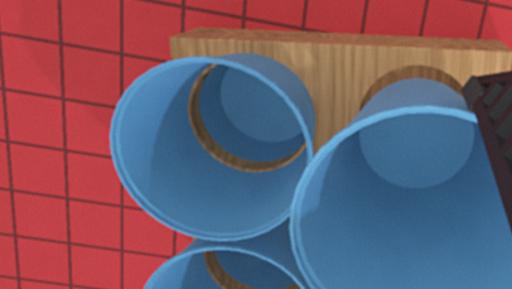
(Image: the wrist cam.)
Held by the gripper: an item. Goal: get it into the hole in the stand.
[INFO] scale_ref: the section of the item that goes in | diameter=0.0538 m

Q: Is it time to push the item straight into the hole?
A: Yes. It's lined up and straight, so slide it straight in.
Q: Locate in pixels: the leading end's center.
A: (417, 135)
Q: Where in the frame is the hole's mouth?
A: (416, 121)
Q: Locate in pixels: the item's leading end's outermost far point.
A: (420, 188)
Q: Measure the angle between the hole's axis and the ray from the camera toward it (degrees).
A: 20°
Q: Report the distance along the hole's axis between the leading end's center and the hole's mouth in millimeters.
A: 19.4 mm
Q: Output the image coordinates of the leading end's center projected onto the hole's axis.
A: (417, 136)
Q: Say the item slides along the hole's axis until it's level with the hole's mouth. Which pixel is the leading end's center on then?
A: (416, 121)
